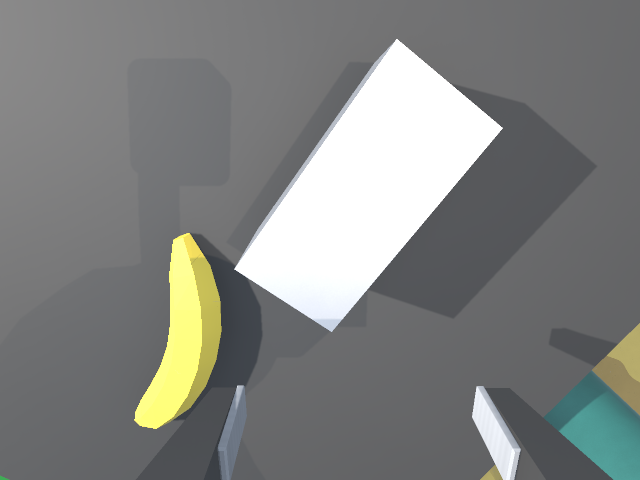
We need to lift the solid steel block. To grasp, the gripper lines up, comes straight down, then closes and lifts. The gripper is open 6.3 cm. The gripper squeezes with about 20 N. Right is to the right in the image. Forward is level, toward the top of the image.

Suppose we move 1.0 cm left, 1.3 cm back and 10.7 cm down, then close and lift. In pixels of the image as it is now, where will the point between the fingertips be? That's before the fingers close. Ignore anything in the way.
[323, 282]

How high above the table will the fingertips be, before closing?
2.8 cm

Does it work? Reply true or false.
false
